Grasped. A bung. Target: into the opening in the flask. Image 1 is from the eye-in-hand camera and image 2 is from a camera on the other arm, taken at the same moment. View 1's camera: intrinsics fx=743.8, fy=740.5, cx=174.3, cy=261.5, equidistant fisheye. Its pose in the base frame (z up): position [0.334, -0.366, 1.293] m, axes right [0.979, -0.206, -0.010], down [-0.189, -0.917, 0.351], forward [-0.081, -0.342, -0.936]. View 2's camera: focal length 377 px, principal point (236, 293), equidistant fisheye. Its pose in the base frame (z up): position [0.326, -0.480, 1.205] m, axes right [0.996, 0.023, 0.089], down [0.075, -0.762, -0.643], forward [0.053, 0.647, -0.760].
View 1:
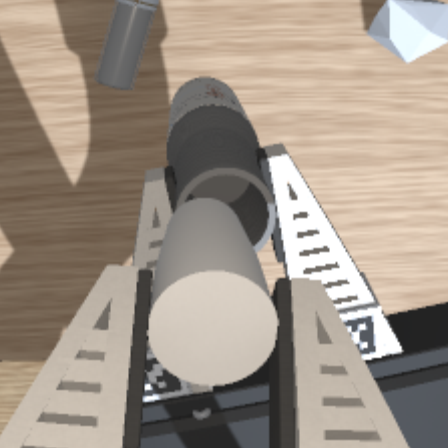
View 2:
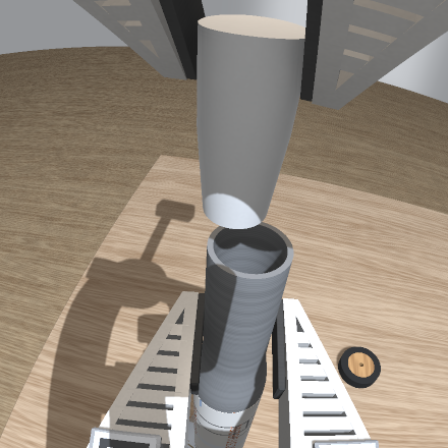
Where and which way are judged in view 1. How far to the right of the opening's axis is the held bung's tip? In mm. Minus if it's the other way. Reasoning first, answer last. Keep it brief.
Leading end at (204, 232), opening at (225, 216)
Gap along the axis ≈ 10.8 mm
Pushed straight in, it lands at (202, 216)
Its miss has a component of 23.0 px left
Scale that way ≈ 4.76 px/mm
Offset = 23.0 / 4.76 = 4.8 mm
Answer: -4.8
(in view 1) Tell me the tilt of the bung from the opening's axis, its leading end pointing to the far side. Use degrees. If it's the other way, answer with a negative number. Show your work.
If it were straight, the bung would be seen about 18° from end-on
It's seen about 21° from end-on
Its rear end leans 21 - 18 = 3° to the far side, so its leading end points to the near side
Answer: -3
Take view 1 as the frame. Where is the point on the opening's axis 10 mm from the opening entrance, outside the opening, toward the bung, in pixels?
(228, 231)
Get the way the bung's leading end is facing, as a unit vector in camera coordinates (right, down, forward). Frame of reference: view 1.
[0.00, -0.39, 0.92]
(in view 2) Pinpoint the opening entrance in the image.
(250, 246)
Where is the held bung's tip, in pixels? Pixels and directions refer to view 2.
(235, 207)
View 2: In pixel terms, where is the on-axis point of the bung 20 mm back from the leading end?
(244, 128)
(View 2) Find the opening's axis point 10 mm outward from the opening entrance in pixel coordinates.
(255, 214)
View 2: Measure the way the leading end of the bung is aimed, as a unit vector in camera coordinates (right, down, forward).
[-0.09, 0.61, 0.79]
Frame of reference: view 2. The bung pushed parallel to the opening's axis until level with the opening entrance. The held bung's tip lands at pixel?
(231, 242)
